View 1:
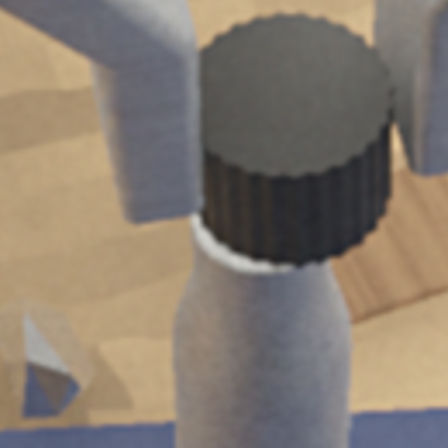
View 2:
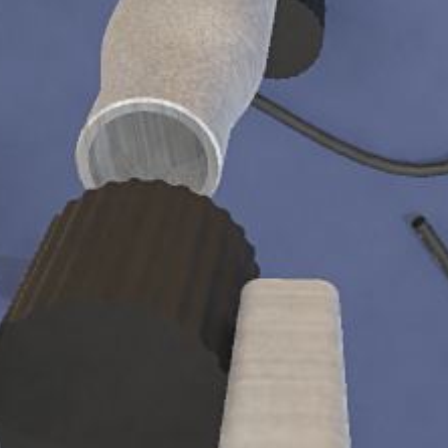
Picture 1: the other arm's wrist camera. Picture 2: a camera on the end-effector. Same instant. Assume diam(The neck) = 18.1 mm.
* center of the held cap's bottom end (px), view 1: (290, 185)
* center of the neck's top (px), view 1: (261, 215)
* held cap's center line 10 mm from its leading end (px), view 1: (288, 134)
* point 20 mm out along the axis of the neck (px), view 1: (261, 116)
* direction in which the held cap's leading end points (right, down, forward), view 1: [0.08, 0.66, 0.75]
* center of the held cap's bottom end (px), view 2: (149, 273)
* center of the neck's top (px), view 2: (148, 163)
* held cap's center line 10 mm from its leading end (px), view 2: (127, 341)
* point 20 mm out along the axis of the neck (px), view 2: (110, 278)
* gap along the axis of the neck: 12.6 mm
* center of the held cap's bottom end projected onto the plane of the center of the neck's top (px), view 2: (169, 202)
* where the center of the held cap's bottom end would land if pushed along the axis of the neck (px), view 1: (289, 246)
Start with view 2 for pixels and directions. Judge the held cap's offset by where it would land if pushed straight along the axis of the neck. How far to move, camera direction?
4.6 mm toward the camera.
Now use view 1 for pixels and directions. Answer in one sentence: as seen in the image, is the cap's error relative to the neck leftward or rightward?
Its error is rightward.
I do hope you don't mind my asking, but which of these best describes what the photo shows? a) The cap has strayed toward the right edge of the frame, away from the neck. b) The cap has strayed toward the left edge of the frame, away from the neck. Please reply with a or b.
a
